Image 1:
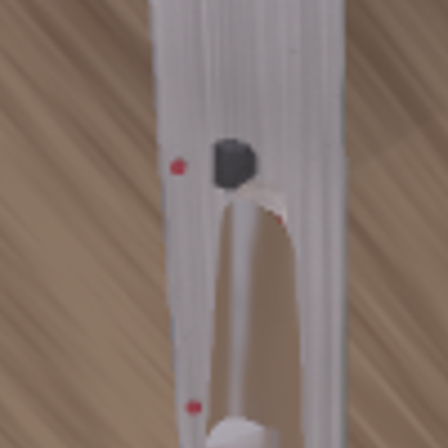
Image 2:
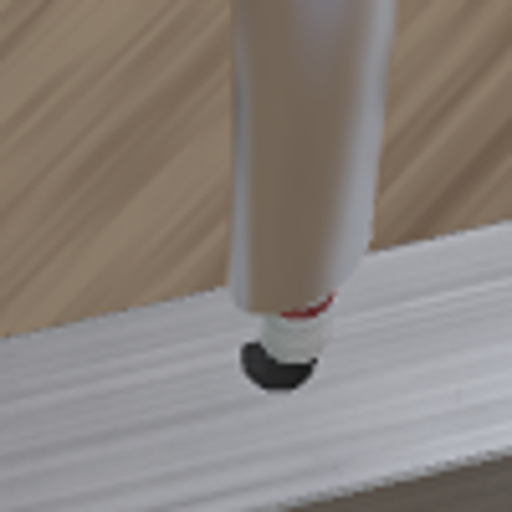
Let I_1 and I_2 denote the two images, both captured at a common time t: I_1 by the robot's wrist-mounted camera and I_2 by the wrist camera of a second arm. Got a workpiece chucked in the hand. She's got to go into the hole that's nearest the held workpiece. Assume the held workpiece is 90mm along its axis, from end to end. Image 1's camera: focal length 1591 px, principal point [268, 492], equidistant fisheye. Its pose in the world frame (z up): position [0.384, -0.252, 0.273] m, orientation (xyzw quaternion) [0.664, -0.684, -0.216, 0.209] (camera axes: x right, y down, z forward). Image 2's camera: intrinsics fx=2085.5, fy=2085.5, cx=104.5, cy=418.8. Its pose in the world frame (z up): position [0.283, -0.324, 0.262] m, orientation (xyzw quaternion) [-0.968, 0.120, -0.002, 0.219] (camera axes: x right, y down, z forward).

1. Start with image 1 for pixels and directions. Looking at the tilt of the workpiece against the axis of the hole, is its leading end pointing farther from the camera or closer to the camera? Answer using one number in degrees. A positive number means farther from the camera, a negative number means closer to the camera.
0
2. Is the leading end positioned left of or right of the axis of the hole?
right
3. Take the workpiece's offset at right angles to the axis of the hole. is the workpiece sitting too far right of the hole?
yes
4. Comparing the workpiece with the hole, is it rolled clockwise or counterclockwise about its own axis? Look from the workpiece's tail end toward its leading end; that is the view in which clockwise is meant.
counterclockwise
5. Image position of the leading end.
[259, 202]
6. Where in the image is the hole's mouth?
[230, 164]
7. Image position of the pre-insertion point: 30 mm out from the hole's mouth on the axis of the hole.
[223, 279]
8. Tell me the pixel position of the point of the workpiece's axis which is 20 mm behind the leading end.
[258, 283]
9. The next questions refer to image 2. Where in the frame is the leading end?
[294, 333]
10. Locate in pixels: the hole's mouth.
[278, 357]
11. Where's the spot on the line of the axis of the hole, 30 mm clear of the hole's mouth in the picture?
[289, 178]
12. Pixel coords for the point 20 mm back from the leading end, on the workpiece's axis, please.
[303, 209]
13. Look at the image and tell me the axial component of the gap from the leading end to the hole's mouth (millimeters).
11.2
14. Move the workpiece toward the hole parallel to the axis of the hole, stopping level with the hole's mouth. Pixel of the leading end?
[290, 392]
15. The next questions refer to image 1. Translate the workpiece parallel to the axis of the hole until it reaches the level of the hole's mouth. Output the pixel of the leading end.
[259, 163]
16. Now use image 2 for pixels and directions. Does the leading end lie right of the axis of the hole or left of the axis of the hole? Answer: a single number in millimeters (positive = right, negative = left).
+1.2
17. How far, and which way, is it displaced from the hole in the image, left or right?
1.2 mm right
